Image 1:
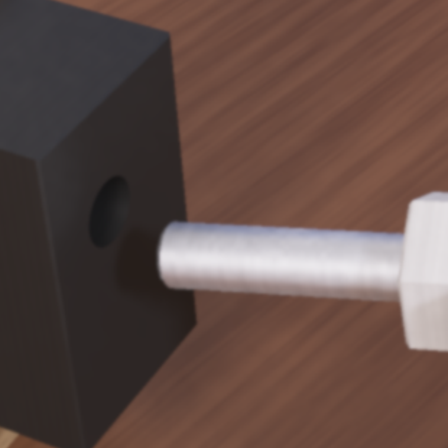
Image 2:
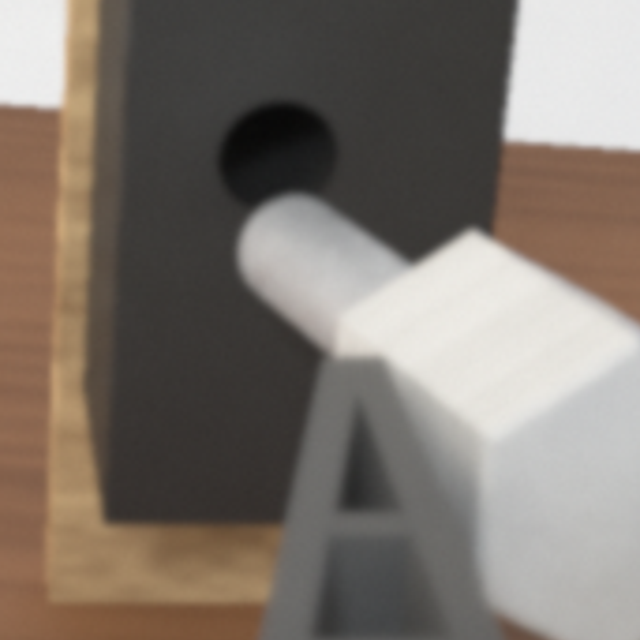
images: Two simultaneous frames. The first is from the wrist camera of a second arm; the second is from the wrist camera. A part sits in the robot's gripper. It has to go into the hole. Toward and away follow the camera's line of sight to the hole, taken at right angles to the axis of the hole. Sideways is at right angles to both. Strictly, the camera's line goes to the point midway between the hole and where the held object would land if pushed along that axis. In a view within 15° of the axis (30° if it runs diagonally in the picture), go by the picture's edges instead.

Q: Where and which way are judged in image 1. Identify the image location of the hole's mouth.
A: (109, 211)

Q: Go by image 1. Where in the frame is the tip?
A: (167, 254)

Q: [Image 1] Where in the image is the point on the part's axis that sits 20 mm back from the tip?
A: (308, 262)

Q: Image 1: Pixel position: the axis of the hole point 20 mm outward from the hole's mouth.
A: (238, 252)

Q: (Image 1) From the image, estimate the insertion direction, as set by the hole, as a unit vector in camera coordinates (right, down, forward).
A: [-0.90, -0.29, 0.32]

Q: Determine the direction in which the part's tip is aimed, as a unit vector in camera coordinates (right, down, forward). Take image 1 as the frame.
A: [-0.96, -0.07, 0.25]

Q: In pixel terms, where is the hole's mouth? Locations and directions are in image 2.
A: (277, 157)

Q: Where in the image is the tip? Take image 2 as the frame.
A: (288, 246)

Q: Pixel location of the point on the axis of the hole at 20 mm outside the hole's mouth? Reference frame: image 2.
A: (311, 252)

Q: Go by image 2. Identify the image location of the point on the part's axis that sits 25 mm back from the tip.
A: (404, 337)

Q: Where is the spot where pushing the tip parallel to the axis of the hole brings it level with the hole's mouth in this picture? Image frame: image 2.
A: (274, 205)

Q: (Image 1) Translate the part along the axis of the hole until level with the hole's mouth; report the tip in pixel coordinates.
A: (113, 236)

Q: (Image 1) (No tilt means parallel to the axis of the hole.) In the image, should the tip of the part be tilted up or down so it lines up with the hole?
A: up

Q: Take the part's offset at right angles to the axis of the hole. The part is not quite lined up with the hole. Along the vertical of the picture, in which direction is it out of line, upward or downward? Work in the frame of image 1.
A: Downward

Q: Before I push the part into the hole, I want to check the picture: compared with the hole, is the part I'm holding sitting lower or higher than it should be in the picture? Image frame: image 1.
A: lower

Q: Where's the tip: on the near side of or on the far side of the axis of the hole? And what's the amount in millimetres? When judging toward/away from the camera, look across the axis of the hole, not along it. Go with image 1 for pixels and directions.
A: 3.1 mm to the far side

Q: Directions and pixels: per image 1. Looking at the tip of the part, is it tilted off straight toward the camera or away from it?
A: Toward

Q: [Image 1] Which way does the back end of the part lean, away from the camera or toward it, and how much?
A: Away from the camera, 4 degrees.
